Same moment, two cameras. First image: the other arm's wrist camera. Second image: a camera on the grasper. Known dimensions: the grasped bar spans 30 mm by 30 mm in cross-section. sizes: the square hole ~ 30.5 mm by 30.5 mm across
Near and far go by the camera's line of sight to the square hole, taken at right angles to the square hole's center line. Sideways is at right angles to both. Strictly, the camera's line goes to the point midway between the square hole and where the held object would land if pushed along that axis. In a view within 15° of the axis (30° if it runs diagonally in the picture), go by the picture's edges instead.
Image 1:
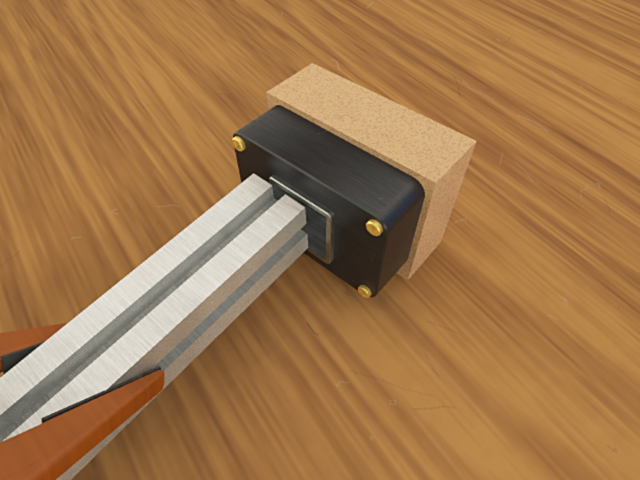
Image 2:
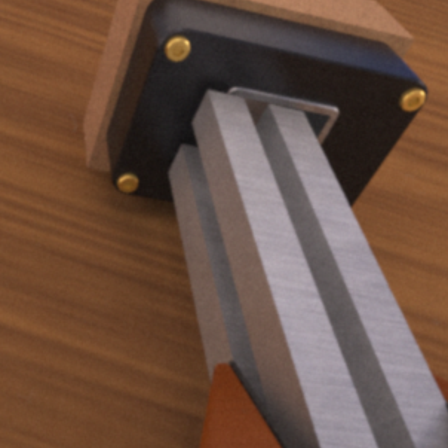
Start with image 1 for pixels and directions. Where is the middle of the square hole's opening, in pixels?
(299, 222)

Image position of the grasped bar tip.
(281, 211)

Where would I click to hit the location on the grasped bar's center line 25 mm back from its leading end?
(242, 247)

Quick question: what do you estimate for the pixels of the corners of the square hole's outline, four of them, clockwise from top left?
(272, 182), (326, 217), (325, 260), (277, 227)

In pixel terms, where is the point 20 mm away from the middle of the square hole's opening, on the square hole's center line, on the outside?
(268, 250)

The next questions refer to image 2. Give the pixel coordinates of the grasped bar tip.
(232, 143)

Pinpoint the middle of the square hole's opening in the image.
(260, 149)

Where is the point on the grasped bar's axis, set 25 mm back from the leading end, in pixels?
(250, 196)

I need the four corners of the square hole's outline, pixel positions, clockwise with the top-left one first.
(235, 95), (331, 115), (282, 197), (195, 181)

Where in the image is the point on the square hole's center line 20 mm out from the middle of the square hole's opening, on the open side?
(278, 188)

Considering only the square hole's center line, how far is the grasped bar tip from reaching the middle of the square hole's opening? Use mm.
1.0 mm

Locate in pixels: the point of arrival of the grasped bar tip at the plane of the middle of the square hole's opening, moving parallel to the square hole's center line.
(232, 141)

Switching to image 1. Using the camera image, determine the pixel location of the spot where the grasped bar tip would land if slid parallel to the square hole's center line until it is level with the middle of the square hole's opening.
(283, 210)

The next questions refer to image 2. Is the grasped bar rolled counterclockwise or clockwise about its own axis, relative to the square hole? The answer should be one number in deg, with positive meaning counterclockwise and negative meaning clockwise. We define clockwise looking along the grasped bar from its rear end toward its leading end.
-1

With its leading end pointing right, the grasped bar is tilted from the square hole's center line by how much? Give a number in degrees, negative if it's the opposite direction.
2

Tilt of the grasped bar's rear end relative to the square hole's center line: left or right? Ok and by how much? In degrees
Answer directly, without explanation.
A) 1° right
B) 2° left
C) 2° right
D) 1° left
B

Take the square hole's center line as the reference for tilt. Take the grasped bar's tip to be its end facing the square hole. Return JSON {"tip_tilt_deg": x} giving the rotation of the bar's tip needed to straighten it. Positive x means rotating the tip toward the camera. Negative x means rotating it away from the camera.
{"tip_tilt_deg": -2}

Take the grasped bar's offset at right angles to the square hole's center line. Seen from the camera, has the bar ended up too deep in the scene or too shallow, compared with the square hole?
Too shallow

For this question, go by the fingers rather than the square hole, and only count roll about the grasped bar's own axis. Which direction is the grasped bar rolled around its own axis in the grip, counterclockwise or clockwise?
clockwise

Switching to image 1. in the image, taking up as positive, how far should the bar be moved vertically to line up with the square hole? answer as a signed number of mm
-8.9 mm

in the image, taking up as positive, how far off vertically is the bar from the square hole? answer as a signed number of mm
+8.9 mm
